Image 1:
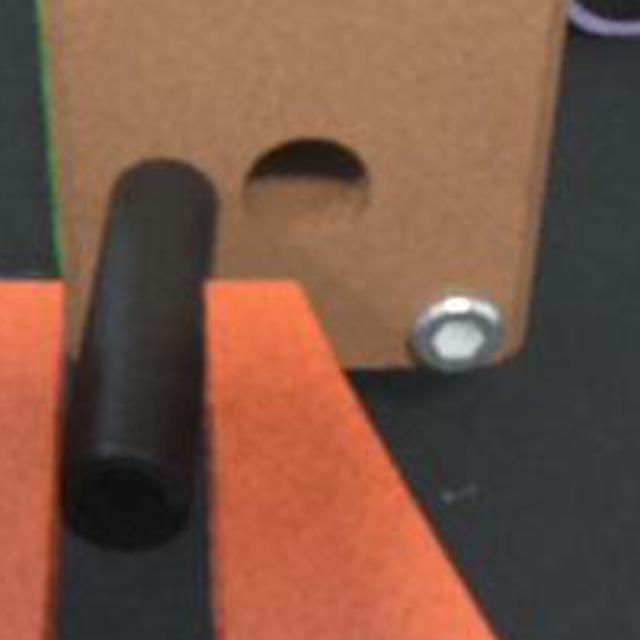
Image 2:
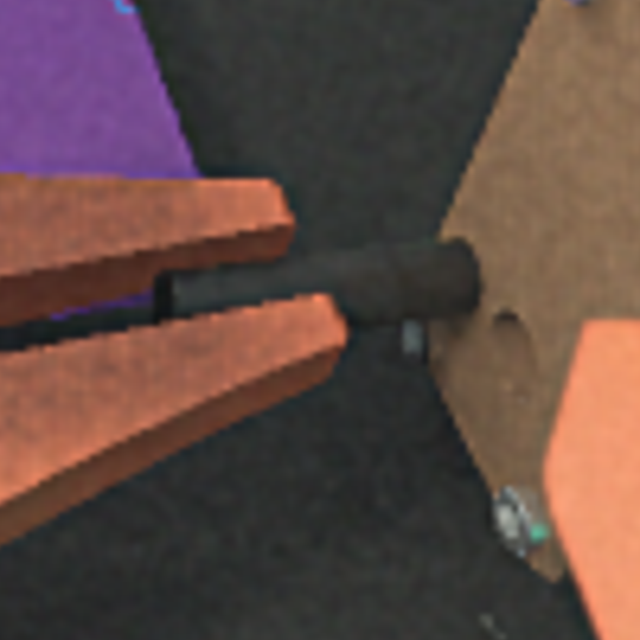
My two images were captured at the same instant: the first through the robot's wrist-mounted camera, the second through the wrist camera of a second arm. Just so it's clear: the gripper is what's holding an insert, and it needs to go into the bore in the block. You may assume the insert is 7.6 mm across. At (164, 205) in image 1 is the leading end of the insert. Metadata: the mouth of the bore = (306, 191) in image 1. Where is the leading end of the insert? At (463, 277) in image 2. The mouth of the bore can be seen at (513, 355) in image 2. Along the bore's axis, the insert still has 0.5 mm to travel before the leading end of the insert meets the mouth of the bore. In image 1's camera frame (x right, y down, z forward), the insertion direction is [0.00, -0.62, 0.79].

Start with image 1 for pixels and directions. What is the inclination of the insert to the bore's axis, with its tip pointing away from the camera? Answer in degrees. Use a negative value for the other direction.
3
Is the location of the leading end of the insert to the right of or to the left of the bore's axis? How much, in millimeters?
Left, 9.7 mm
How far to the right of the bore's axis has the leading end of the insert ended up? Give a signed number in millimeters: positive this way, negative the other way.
-9.7
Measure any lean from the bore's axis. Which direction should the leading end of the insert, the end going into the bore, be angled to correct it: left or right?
left
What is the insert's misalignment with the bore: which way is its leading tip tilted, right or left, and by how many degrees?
Right, 5 degrees
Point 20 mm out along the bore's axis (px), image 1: (333, 385)
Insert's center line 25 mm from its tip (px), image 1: (129, 447)
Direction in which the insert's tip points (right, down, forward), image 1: [0.09, -0.59, 0.80]
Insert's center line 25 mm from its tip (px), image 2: (211, 305)
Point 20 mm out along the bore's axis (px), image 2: (313, 399)
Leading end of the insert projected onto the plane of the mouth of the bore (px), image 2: (468, 276)
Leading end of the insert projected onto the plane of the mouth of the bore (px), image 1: (163, 201)
